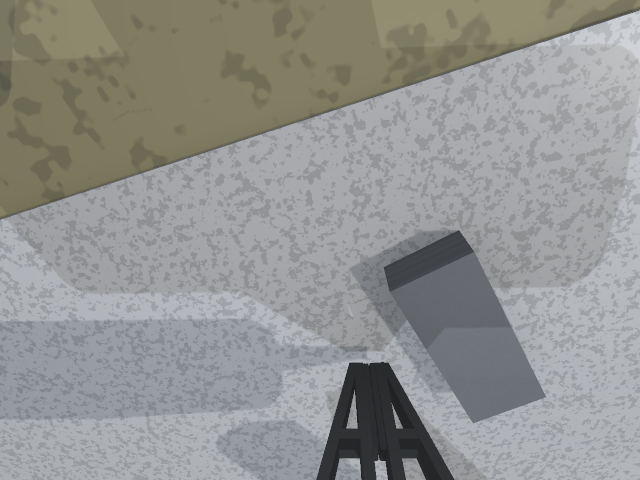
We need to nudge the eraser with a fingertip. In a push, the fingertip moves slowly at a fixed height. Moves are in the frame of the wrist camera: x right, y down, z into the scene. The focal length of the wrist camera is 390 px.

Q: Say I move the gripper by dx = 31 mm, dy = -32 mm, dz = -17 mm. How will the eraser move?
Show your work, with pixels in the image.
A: The push goes from (368, 368) to (503, 260).
In the image, it goes mostly right.
The center of mass is at (466, 333).
The push's line passes above the center of mass.
Pushing right, above the center of mass, turns it clockwise.
Answer: It slides, and turns clockwise by about 50° (seen from above).
